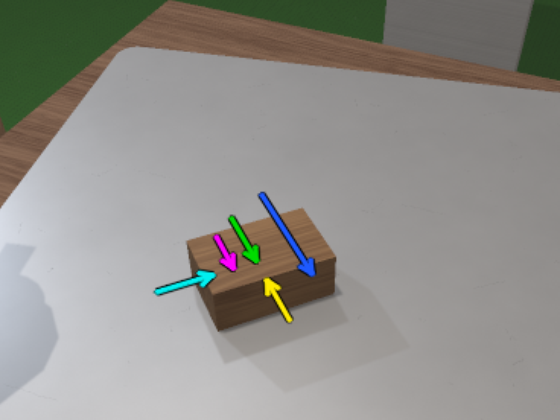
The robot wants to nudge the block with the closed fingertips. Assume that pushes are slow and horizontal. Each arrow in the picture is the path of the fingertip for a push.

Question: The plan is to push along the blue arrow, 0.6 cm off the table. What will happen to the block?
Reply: It slides, and turns clockwise by about 45° (seen from above).
